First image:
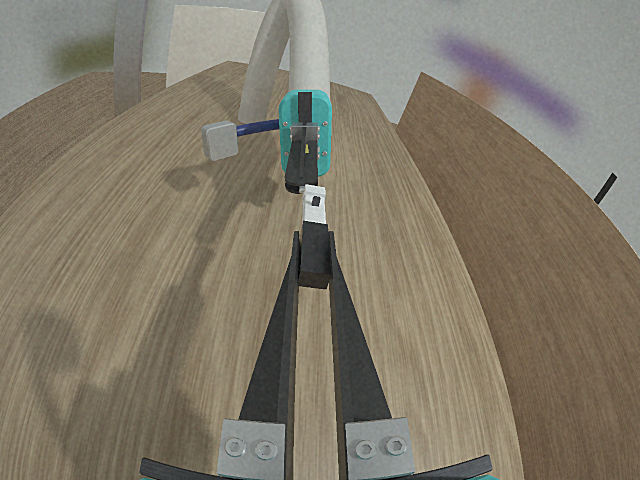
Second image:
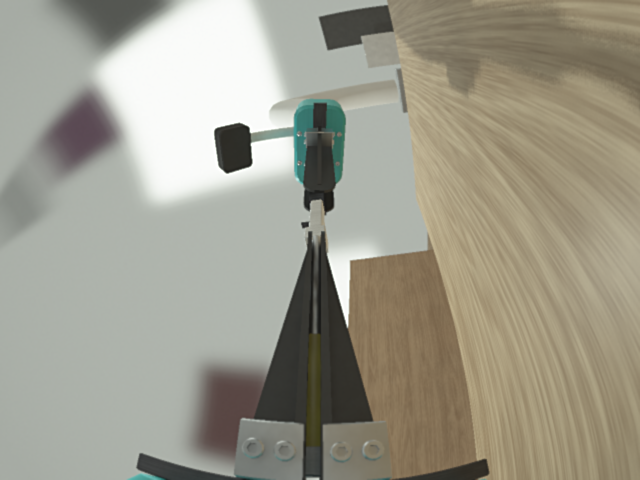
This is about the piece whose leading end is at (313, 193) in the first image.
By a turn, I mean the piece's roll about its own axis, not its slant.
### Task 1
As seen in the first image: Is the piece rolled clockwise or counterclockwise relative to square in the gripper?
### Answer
clockwise
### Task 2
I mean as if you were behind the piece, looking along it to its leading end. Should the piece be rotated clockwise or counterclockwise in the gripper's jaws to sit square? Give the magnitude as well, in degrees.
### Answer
counterclockwise, 11°
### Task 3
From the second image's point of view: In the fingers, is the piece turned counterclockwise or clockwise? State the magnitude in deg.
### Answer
counterclockwise, 11°
